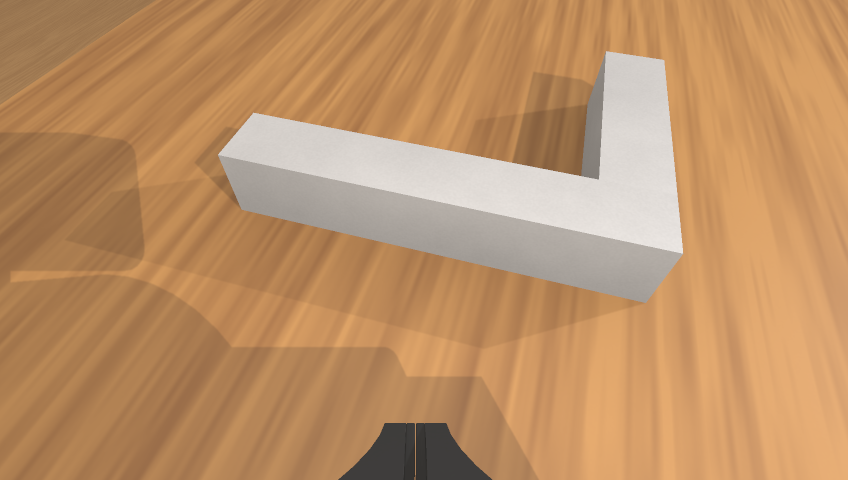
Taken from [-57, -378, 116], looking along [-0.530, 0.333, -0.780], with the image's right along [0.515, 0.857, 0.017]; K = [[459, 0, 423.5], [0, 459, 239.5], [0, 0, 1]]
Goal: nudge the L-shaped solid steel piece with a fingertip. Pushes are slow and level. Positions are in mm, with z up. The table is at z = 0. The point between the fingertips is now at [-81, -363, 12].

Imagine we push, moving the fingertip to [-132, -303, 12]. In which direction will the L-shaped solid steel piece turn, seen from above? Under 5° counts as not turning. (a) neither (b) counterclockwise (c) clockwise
a
